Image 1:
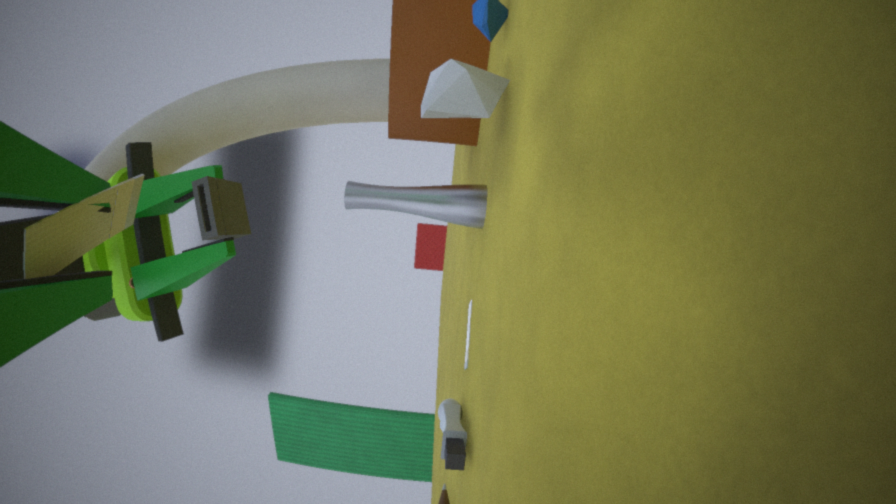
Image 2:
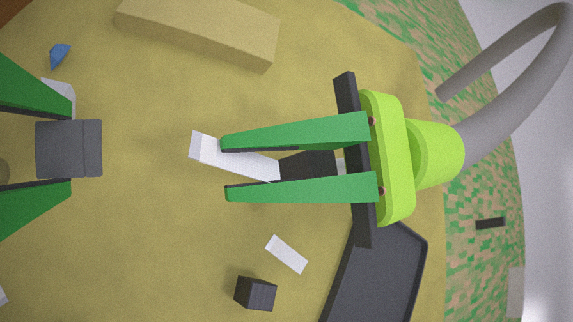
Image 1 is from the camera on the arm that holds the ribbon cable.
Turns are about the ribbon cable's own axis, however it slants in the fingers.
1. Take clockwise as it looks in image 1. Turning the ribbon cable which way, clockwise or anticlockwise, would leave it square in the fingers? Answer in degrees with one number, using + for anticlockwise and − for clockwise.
29
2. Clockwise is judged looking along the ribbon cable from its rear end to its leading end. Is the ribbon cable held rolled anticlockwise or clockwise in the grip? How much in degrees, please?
Clockwise, 29°
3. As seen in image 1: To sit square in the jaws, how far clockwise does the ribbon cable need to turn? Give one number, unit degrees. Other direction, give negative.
-29
